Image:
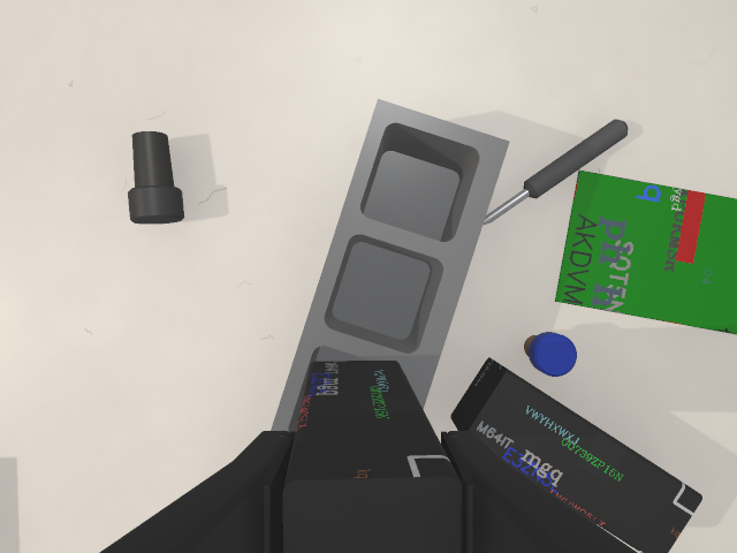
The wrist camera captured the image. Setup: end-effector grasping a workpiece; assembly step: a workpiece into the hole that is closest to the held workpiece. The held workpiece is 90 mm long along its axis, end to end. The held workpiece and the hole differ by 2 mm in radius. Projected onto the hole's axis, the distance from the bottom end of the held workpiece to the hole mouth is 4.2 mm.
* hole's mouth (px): (347, 405)
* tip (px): (354, 405)
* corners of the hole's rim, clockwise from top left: (315, 342), (410, 373), (380, 468), (285, 437)
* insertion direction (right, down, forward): [0.00, 0.00, 1.00]
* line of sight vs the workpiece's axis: 18 degrees
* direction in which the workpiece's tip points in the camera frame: [-0.06, -0.07, 1.00]
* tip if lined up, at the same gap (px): (347, 408)
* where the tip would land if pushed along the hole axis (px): (355, 402)
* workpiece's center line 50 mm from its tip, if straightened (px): (349, 454)
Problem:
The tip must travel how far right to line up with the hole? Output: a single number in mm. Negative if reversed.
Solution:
-3
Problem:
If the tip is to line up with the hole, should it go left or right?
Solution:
left
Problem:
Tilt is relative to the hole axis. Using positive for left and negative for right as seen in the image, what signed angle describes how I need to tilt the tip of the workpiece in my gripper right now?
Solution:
-4°
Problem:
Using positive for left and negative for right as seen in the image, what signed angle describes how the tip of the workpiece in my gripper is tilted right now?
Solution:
4°
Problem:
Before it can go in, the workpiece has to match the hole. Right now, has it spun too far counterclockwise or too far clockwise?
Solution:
counterclockwise
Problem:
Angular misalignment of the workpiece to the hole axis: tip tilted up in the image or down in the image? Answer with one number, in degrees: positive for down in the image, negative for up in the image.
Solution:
-4
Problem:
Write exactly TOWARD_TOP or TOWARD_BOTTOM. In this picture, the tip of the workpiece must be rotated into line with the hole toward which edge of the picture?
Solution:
TOWARD_BOTTOM
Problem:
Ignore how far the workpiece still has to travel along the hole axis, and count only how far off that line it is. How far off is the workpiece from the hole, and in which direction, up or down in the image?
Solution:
1 mm up
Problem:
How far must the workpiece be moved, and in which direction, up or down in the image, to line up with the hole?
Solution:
1 mm down
